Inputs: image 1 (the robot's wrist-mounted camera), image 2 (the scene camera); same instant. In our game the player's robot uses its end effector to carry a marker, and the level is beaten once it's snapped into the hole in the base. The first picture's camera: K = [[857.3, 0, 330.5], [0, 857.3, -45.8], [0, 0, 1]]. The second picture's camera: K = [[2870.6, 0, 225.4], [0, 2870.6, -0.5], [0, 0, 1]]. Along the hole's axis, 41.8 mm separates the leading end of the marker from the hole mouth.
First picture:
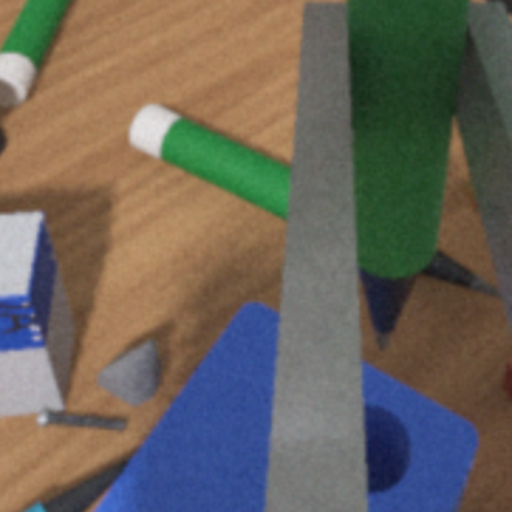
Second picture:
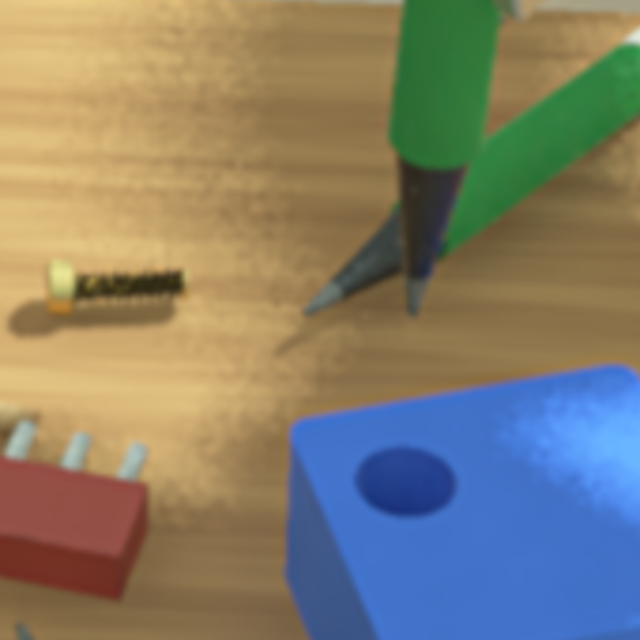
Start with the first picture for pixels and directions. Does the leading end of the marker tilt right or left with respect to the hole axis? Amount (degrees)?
2° right
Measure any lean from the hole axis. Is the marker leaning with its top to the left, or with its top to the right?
Top to the left
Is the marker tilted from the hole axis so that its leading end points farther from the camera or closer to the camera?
farther
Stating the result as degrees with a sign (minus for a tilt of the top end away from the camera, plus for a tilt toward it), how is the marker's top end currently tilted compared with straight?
+2°
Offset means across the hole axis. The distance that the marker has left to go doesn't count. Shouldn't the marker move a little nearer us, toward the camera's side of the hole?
Yes
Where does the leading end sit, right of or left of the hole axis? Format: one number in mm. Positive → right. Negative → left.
-0.3
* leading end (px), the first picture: [382, 346]
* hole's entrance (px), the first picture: [369, 447]
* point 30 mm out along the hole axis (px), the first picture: [378, 382]
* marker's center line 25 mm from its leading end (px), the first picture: [387, 280]
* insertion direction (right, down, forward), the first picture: [-0.04, 0.80, 0.60]
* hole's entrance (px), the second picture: [405, 481]
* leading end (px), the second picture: [412, 314]
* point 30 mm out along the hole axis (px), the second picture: [414, 360]
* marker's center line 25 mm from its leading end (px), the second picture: [426, 205]
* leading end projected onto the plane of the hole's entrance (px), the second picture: [400, 485]
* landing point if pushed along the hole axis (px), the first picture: [369, 440]
